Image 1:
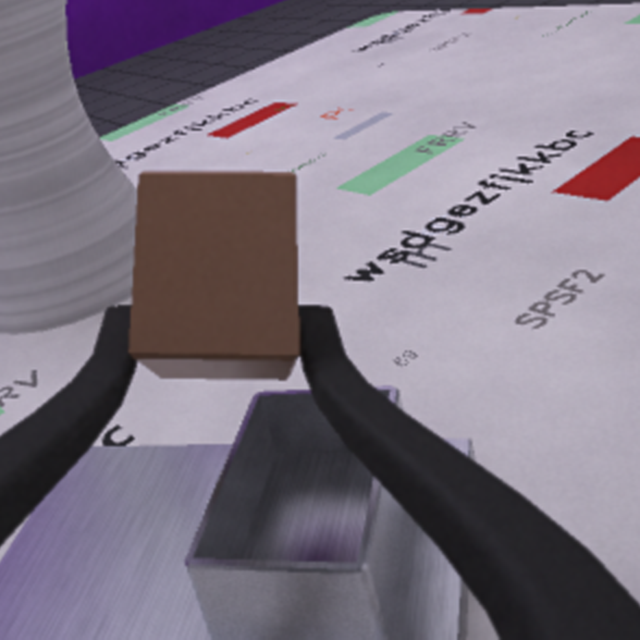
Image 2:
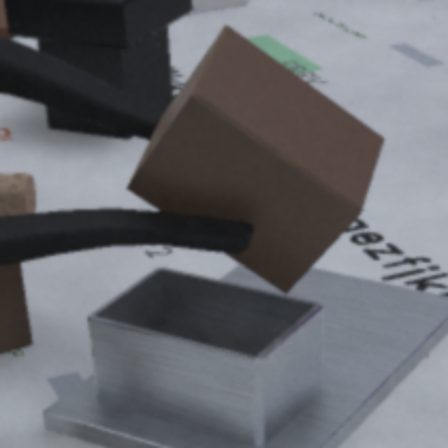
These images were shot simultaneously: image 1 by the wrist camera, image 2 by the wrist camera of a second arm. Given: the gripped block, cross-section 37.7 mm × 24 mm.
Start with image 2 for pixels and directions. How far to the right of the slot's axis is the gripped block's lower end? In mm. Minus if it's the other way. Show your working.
Leading end at [221, 207], slot at [205, 310]
Gap along the axis ≈ 18.9 mm
Pushed straight in, it lands at [226, 292]
Its miss has a component of 22.0 px to the right
Scale that way ≈ 4.79 px/mm
Offset = 22.0 / 4.79 = 4.6 mm
Answer: +4.6
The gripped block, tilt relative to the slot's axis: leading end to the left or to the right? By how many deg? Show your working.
Leading end at [221, 207]
20 mm back along its center line: [273, 143]
If it were straight, that would be at [216, 108]
The difference has a component of 53.8 px to the right
At about 5.2 px/mm, that's 53.8 / 5.2 = 10.3 mm
Its top leans asin(10.3 / 20) = 31° that way, so its leading end points to the left
Answer: Left, 31 deg
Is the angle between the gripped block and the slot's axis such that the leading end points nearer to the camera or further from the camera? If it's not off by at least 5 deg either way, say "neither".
Further
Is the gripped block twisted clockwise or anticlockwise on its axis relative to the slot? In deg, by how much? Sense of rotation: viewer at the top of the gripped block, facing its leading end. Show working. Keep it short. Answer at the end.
Across its leading end, its midline runs from [145, 156] to [294, 256]
Matched to the slot, that would run from [159, 141] to [283, 273]
So it's rolled about 20° anticlockwise
Answer: Anticlockwise, 20 deg
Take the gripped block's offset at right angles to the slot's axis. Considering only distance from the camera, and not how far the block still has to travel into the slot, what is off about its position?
It is too far from the camera
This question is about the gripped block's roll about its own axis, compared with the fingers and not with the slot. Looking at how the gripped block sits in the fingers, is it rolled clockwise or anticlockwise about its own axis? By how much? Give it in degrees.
Clockwise, 2 deg
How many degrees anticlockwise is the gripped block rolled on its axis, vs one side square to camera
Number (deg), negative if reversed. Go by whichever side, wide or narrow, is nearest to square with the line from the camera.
+10
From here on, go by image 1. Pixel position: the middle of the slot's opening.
[300, 466]
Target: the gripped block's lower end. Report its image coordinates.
[219, 370]
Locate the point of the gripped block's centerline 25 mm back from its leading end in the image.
[221, 218]
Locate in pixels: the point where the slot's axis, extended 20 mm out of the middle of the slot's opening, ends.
[270, 360]
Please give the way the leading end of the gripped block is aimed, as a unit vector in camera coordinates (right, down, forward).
[-0.02, 0.93, -0.36]
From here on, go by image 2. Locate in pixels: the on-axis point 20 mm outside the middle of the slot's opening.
[199, 218]
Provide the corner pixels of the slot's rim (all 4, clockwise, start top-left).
[93, 315], [160, 269], [316, 304], [255, 356]
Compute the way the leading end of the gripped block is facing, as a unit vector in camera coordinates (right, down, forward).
[-0.51, 0.43, 0.75]
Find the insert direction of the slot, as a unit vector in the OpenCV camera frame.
[0.03, 0.81, 0.59]
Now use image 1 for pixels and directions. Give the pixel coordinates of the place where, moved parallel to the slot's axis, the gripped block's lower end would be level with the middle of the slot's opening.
[249, 468]
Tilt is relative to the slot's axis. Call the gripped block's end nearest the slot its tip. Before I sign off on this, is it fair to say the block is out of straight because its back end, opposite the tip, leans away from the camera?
Yes
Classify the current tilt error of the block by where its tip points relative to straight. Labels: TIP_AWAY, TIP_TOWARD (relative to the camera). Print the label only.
TIP_TOWARD
